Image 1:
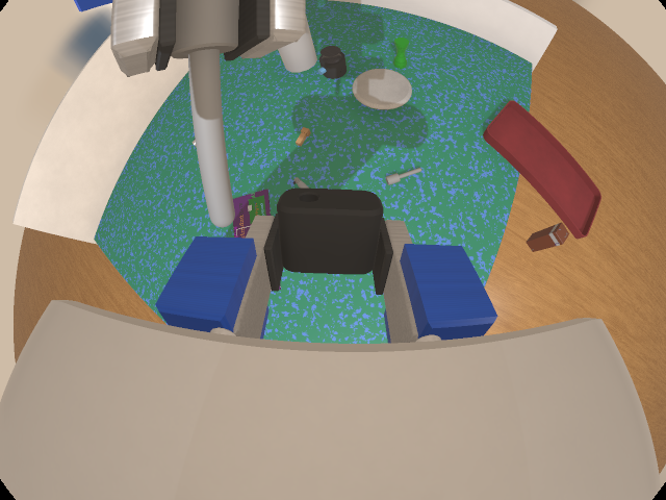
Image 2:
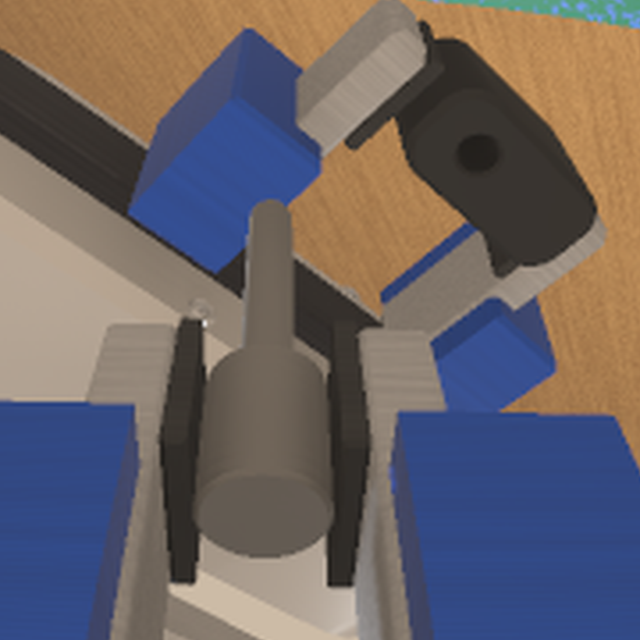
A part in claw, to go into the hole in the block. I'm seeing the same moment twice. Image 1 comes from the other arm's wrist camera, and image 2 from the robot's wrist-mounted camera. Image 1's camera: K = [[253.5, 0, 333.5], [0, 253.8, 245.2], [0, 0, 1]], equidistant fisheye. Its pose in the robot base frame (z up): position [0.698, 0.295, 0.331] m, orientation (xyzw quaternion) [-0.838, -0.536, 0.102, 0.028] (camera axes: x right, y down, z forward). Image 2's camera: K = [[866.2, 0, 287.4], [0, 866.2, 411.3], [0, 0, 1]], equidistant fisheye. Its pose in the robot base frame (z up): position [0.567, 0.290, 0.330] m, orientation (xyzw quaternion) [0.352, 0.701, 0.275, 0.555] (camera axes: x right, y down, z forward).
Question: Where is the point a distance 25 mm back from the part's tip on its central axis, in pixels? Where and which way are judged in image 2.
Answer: (268, 321)
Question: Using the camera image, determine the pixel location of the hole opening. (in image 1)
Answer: (308, 196)
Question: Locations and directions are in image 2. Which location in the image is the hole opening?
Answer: (479, 155)
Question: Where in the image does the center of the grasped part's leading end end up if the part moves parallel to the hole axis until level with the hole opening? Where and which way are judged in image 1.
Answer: (228, 241)
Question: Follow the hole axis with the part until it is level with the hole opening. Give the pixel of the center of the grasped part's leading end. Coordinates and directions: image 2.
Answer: (271, 195)
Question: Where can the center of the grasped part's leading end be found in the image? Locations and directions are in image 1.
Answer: (224, 225)
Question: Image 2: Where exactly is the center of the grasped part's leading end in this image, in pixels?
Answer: (270, 210)
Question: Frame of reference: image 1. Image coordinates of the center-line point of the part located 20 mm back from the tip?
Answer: (209, 136)
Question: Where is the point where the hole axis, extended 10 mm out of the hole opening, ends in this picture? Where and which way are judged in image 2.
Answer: (493, 189)
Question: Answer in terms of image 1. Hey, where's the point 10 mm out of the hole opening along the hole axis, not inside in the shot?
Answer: (308, 165)
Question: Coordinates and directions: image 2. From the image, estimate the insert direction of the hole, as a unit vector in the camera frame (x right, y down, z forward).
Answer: [0.00, -0.68, 0.73]
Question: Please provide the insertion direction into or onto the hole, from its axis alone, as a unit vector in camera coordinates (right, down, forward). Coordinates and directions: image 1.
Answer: [-0.04, 0.81, 0.59]
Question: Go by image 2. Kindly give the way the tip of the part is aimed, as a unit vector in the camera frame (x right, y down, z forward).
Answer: [0.00, -0.68, 0.73]
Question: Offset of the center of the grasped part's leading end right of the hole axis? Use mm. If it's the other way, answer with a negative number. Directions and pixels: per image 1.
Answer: -22.4
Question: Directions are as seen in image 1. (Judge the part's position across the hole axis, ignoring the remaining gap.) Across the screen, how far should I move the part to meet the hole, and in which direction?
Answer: 22.4 mm to the right
